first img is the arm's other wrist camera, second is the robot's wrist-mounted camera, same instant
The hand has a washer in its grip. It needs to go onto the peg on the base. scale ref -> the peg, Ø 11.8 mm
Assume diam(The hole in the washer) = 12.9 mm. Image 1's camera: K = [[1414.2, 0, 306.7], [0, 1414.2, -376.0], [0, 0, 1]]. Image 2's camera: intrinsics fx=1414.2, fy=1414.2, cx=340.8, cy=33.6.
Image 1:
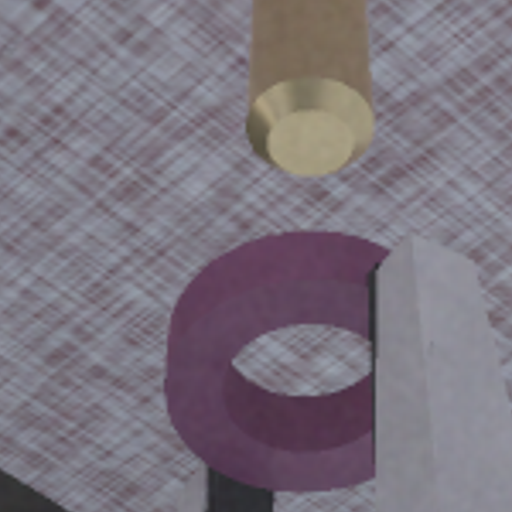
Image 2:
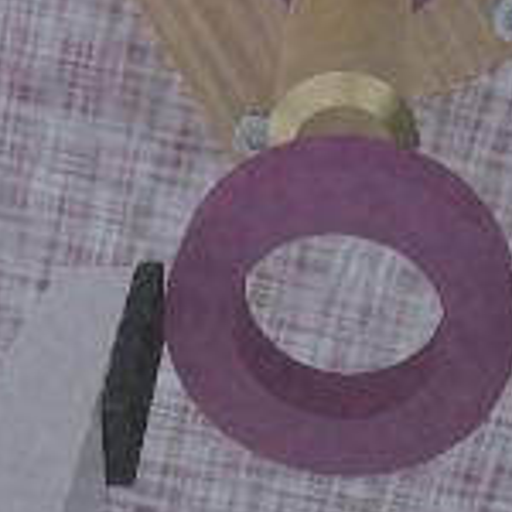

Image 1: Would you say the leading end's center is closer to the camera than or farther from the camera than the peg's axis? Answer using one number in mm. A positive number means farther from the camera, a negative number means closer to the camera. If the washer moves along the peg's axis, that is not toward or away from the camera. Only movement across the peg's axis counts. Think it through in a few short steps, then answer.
Image 1: leading end at (306, 335), peg at (310, 143)
Image 2: leading end at (345, 286), peg at (342, 152)
Let g be the gap along the axis, d the offset away from image 1's camera, and s the offset to the right in image 1
s ≈ -0.4 mm
In image 1 it looks 14.1 mm out along the axis: 0.69 g + 0.72 d = 14.1
In image 2 it looks 8.5 mm out along the axis: 0.43 g - 0.52 d - 0.74 s = 8.5
Solving: g = 19.8 mm, d = 0.6 mm
So: 0.6
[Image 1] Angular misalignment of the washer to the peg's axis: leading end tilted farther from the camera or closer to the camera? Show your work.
If it were straight, the washer would be seen about 50° from end-on
It's seen about 48° from end-on
Its tail end leans 50 - 48 = 2° closer to the camera, so its leading end points farther from the camera
So: Farther
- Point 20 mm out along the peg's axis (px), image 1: (312, 332)
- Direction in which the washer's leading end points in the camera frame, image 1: [-0.03, -0.36, 0.93]
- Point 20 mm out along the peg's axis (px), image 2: (334, 287)
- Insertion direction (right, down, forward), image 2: [0.03, -0.35, 0.94]
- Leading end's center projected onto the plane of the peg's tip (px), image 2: (351, 153)
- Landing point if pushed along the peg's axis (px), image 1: (305, 148)
